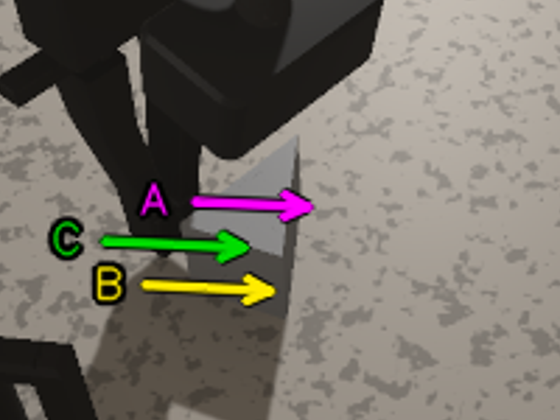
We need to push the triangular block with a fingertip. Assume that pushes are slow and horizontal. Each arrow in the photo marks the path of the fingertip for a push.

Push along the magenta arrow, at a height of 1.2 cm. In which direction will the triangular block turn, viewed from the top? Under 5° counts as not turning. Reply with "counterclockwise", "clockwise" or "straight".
clockwise
